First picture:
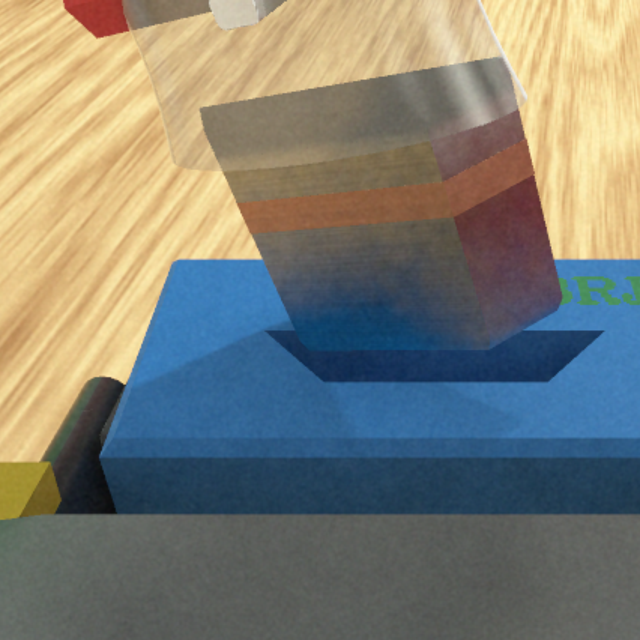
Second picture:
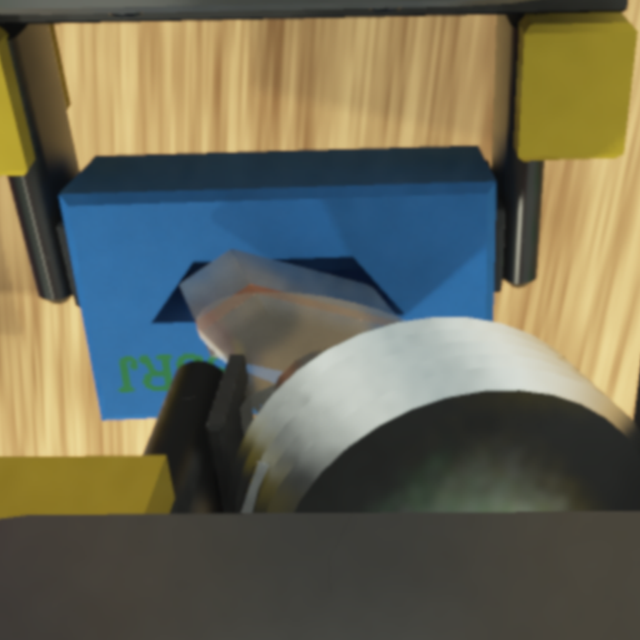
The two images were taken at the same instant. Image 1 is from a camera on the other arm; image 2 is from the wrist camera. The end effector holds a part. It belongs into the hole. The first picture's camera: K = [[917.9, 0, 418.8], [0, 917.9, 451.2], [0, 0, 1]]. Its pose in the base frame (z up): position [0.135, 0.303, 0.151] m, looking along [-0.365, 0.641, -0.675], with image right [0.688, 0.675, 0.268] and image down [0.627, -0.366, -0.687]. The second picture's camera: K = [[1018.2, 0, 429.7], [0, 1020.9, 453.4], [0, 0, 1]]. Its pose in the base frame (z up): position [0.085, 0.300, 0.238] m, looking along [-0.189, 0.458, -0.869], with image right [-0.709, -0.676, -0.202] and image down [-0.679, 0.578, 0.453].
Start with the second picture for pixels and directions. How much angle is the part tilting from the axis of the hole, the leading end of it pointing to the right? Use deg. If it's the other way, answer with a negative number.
-17.2
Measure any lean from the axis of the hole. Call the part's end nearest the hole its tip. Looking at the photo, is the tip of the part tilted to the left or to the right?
To the left.
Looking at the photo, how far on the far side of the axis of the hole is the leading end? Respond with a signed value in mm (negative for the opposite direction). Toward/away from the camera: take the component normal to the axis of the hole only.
-3
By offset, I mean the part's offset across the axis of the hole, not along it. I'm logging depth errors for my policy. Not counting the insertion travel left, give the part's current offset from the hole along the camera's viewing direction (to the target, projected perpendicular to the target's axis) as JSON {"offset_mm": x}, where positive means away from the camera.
{"offset_mm": -3}
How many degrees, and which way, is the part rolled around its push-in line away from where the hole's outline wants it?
23.0° clockwise.
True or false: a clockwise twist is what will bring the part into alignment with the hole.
False
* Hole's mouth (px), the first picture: (435, 355)
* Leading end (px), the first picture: (406, 331)
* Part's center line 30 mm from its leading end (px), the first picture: (310, 70)
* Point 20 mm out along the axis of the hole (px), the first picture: (437, 200)
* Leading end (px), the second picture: (294, 287)
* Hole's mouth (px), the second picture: (276, 289)
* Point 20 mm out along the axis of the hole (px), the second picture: (267, 336)
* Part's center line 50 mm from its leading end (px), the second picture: (398, 439)
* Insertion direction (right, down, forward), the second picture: [-0.07, -0.48, 0.87]
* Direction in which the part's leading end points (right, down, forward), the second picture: [-0.36, -0.50, 0.79]
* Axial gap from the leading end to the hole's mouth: 5 mm
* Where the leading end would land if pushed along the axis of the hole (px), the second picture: (295, 276)
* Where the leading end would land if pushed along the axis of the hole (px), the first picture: (407, 365)
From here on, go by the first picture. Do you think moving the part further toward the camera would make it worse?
Yes
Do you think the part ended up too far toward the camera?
Yes
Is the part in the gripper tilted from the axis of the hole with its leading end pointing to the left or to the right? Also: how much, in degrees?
Right, 17.0°
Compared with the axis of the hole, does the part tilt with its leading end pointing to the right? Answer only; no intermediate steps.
Yes
